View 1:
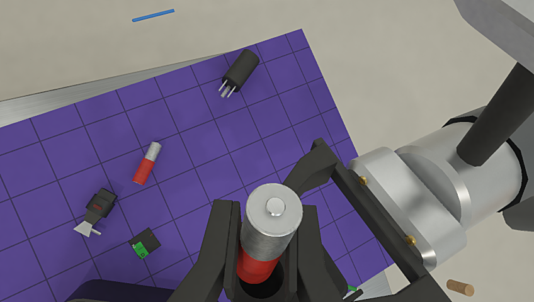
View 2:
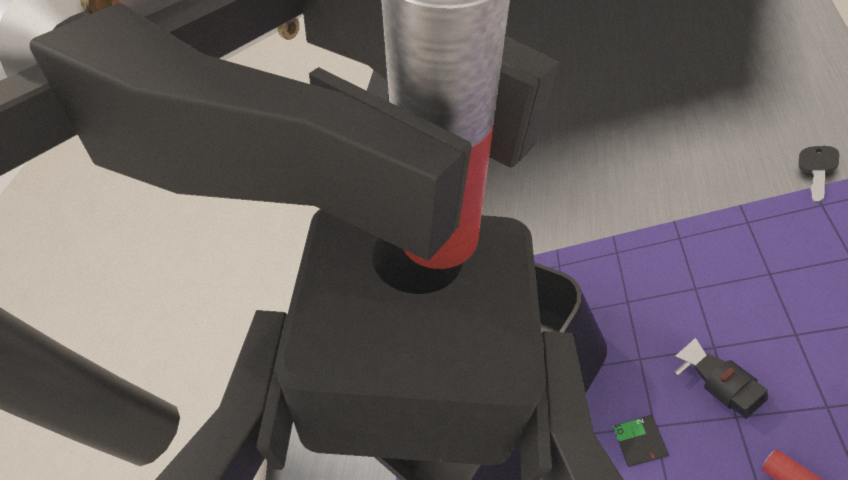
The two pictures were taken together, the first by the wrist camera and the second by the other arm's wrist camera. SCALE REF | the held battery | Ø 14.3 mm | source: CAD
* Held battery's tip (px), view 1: (253,263)
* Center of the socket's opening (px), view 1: (261,274)
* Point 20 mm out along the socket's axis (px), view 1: (262,258)
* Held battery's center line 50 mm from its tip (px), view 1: (274,207)
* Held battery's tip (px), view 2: (438,236)
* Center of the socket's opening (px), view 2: (417,256)
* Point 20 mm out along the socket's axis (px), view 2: (423,178)
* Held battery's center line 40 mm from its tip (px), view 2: (444,47)
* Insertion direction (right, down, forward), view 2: [-0.06, 0.64, 0.77]
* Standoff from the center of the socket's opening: 4.7 mm
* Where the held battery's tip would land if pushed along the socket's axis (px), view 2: (437,252)
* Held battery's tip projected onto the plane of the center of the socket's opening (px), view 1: (253,267)

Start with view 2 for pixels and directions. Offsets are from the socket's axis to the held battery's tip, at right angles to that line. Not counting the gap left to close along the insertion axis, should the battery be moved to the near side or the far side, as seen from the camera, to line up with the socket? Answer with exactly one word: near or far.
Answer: near

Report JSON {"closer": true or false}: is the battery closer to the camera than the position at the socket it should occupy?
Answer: {"closer": false}

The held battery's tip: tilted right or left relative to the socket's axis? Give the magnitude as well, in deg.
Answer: Right, 3 degrees

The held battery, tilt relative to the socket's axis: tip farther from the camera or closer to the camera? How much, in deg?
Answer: Farther, 5 degrees

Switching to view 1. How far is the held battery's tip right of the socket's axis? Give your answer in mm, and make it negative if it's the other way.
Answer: -2.8

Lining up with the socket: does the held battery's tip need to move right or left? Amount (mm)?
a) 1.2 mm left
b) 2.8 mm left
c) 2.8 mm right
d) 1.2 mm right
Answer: c
